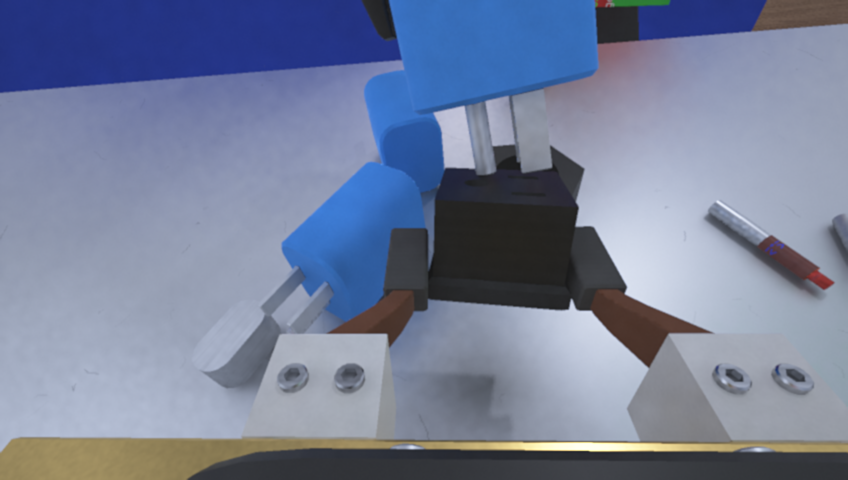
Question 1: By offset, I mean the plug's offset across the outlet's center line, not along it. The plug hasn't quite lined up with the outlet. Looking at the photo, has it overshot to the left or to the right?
It has overshot to the right.
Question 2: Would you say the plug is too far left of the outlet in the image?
No
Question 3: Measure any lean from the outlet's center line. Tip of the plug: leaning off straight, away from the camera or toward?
Toward
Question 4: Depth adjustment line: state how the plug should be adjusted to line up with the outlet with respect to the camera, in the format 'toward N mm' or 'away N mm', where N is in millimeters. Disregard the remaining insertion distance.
toward 5.8 mm
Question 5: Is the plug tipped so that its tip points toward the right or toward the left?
Its tip points toward the right.
